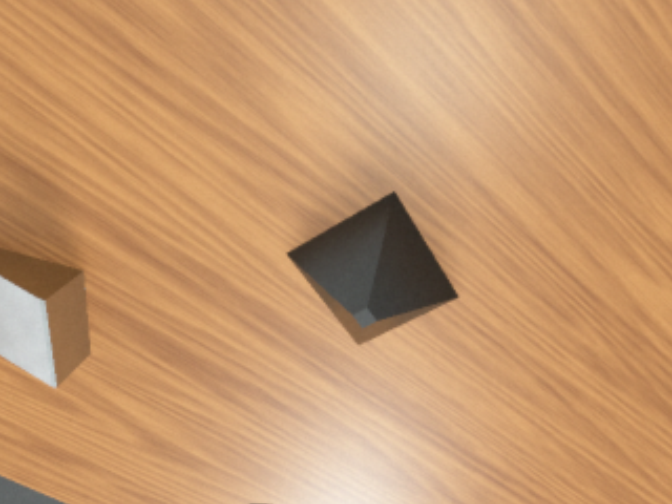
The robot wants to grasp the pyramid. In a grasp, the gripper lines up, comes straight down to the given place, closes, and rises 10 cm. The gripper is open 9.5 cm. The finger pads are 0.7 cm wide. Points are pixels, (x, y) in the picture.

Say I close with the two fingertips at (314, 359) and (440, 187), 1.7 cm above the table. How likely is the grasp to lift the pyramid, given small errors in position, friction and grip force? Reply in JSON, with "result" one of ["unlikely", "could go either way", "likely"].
{"result": "unlikely"}
